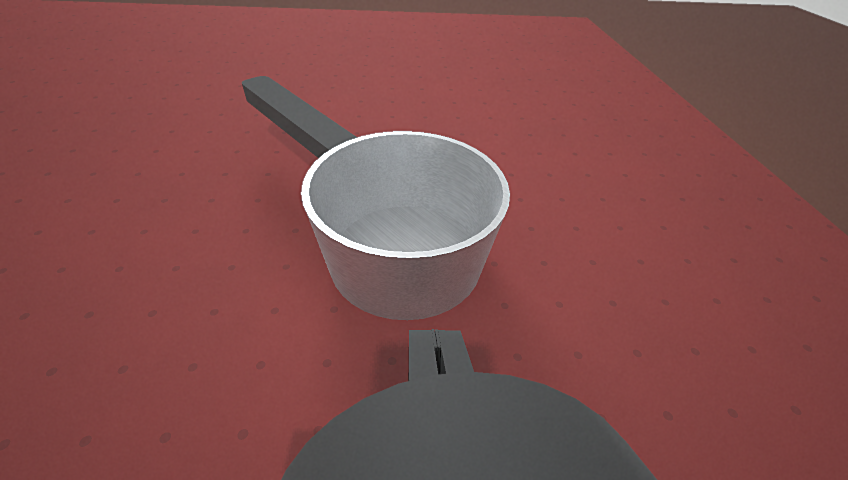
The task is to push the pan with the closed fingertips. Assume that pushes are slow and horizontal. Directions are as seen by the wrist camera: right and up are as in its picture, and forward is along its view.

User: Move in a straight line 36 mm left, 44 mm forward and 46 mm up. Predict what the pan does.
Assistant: It slides, and turns clockwise by about 15° (seen from above).

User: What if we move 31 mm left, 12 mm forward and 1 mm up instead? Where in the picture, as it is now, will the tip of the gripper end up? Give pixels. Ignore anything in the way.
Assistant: (364, 342)

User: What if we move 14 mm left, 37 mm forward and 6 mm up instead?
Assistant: (405, 318)
